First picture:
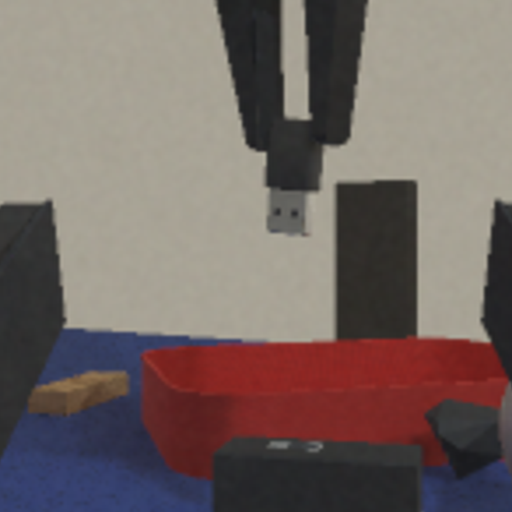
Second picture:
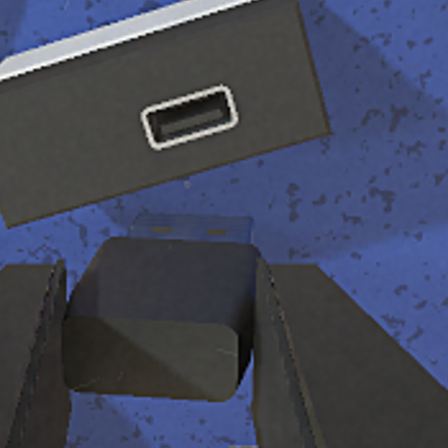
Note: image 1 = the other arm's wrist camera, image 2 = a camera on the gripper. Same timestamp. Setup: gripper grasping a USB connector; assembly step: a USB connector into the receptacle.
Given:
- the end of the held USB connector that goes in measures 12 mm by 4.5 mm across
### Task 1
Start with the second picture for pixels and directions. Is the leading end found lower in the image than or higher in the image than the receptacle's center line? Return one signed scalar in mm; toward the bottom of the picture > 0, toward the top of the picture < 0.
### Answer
0
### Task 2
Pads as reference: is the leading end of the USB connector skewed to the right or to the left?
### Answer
Right
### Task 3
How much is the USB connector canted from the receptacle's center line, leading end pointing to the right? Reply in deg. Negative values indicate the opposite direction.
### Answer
5.9
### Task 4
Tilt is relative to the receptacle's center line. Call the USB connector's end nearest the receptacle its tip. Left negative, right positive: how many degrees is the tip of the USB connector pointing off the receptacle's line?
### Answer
5.9°
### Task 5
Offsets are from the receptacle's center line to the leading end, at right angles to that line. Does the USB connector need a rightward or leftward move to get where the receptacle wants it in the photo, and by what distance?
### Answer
Leftward, 2 mm
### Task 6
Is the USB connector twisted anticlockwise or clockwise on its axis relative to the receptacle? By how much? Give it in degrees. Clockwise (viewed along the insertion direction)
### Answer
Clockwise, 17.5 degrees
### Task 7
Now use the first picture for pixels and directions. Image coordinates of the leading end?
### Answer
[288, 233]
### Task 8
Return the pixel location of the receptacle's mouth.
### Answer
[295, 445]
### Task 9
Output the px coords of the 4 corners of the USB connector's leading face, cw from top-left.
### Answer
[265, 231], [273, 231], [311, 235], [303, 235]
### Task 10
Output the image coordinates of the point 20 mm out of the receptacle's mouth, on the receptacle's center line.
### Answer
[295, 372]
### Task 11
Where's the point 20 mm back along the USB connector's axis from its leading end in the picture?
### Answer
[294, 160]
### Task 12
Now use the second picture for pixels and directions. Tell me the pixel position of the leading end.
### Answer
[195, 234]
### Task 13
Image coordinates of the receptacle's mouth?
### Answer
[189, 117]
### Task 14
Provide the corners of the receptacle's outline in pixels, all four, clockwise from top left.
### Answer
[145, 113], [224, 89], [233, 121], [155, 145]
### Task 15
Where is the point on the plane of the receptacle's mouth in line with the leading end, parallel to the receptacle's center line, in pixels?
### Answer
[201, 114]
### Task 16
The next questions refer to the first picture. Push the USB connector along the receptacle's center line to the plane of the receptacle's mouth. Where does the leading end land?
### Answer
[289, 445]
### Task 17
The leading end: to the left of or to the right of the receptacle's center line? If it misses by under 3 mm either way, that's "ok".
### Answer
ok
